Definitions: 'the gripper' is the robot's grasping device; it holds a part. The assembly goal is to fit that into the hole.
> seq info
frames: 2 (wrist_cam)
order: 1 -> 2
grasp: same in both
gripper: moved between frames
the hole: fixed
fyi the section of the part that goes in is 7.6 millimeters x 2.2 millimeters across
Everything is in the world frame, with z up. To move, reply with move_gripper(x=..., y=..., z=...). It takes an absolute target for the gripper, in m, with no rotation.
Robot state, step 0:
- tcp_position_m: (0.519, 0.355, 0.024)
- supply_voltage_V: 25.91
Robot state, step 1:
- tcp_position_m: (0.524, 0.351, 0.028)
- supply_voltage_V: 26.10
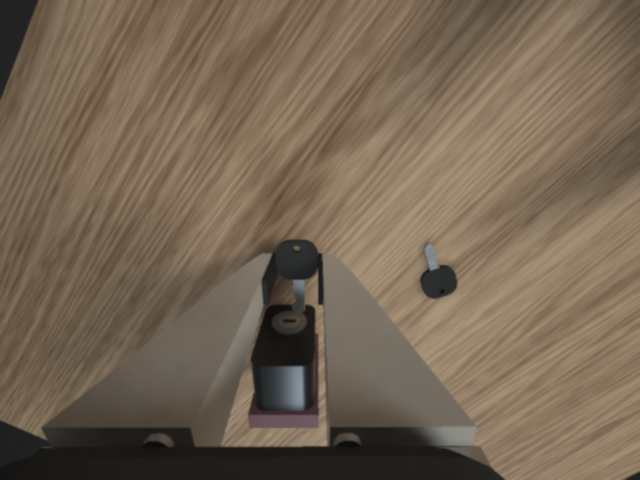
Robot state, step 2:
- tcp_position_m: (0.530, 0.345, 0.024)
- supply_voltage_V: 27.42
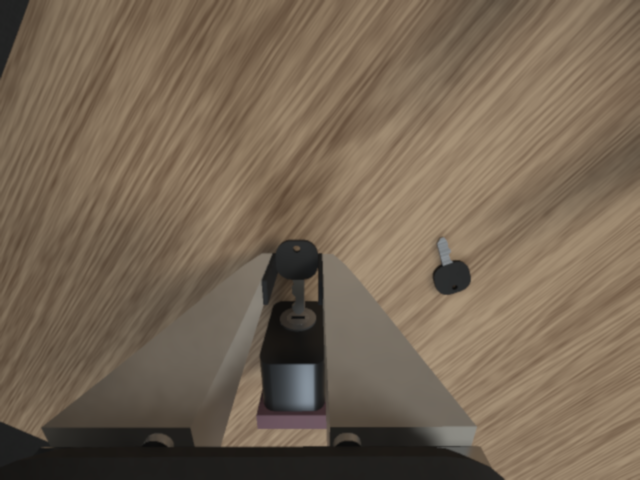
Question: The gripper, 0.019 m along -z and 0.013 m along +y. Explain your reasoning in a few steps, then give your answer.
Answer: Now at (0.530, 0.345, 0.024)
Move by (0.000, 0.013, -0.019)
x: 0.530 + 0.000 = 0.530
y: 0.345 + 0.013 = 0.358
z: 0.024 - 0.019 = 0.005
Answer: move_gripper(x=0.530, y=0.358, z=0.005)
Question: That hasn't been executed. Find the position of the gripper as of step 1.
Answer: (0.524, 0.351, 0.028)
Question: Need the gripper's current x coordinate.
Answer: 0.530
